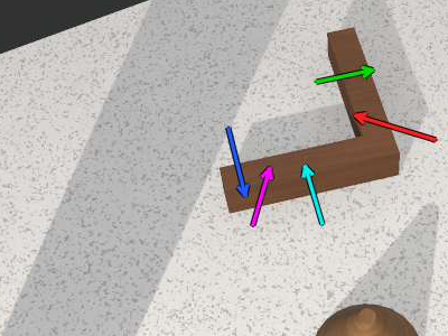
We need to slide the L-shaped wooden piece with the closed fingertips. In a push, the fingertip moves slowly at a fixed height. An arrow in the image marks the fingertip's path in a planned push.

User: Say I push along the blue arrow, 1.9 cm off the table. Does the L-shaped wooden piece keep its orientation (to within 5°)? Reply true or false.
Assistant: false
